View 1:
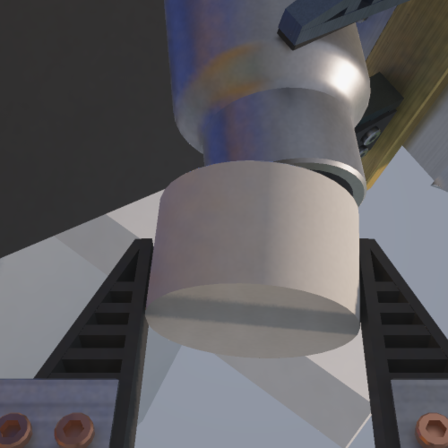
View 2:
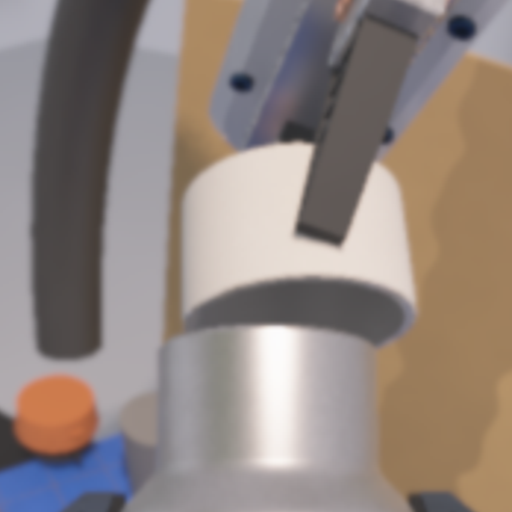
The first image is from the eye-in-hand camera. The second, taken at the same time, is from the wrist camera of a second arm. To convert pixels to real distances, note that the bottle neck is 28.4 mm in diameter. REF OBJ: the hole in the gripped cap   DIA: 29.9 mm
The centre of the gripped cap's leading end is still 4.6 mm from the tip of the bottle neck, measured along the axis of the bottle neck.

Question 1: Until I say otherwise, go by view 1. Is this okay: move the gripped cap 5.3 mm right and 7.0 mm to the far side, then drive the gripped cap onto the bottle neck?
No. Tilt the gripped cap's rear end 10° right, pivoting on its leading end. Then make that move, and guide it straight on.
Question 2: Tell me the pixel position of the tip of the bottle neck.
(288, 205)
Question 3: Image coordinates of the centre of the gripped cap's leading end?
(258, 213)
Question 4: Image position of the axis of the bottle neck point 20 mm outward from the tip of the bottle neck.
(305, 309)
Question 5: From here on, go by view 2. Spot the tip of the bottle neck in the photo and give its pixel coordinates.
(267, 348)
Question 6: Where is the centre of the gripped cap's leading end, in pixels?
(300, 327)
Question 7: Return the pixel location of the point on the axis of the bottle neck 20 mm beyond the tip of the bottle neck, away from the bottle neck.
(267, 206)
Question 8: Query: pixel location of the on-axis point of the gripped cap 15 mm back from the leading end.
(293, 235)
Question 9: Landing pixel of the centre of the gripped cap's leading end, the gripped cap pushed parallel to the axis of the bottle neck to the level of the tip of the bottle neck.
(300, 358)
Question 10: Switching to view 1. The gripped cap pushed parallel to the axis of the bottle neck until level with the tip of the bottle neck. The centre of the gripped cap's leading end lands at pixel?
(255, 190)
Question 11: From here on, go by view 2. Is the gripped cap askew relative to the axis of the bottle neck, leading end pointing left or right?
right
